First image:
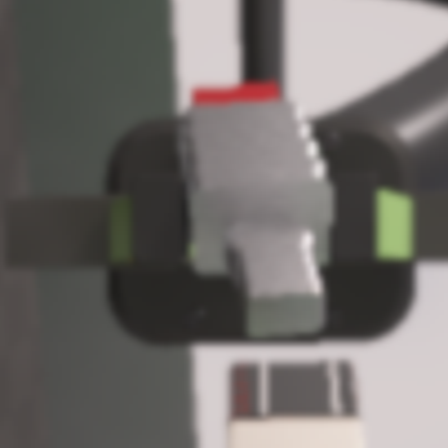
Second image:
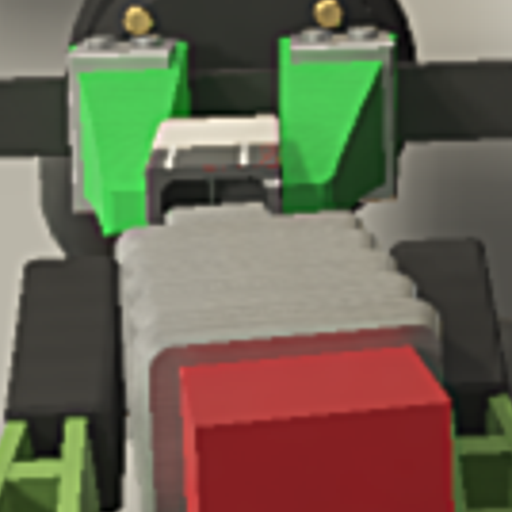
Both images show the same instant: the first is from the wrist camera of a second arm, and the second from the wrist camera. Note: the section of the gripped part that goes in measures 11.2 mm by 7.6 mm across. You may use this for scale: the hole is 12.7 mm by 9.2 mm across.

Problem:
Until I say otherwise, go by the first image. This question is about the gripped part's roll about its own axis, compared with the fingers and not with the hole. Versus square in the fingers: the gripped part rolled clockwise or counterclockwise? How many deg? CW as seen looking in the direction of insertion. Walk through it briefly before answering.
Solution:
Across its tip, its midline runs from [248, 317] to [320, 311]
Square in the fingers, that would run from [248, 317] to [320, 311]
So it's rolled about 0°
So: 0 degrees
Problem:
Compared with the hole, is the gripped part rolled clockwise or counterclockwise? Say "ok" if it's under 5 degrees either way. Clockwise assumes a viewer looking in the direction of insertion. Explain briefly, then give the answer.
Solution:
Across its tip, its midline runs from [248, 317] to [320, 311]
Matched to the hole, that would run from [248, 317] to [320, 311]
So it's rolled about 0°
So: ok
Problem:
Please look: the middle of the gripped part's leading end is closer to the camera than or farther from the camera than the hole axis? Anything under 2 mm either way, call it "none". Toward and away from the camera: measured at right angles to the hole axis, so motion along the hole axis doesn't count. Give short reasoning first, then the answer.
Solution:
The first image: tip at [284, 314], hole at [292, 398]
The second image: tip at [217, 238], hole at [214, 215]
Let g be the gap along the axis, d the offset away from the first image's camera, and s the offset to the right in the first image
s ≈ -0.8 mm
In the first image it looks 12.2 mm out along the axis: 0.62 g - 0.79 d = 12.2
In the second image it looks 2.4 mm out along the axis: 0.22 g + 0.96 d + 0.14 s = 2.4
Solving: g = 17.8 mm, d = -1.5 mm
So: none
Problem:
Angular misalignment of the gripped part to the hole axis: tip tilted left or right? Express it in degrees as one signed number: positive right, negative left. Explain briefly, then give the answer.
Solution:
Tip at [284, 314]
50 mm back along its center line: [246, 162]
If it were straight, that would be at [280, 160]
The difference has a component of 34.1 px left
At about 5.47 px/mm, that's 34.1 / 5.47 = 6.2 mm
Its tail end leans asin(6.2 / 50) = 7° that way, so its tip points right
So: 7
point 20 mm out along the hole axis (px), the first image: [289, 314]
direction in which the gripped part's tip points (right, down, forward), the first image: [0.16, 0.48, -0.86]
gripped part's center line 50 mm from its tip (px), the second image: [280, 388]
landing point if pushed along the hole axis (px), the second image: [221, 203]
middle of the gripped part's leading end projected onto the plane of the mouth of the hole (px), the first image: [286, 389]
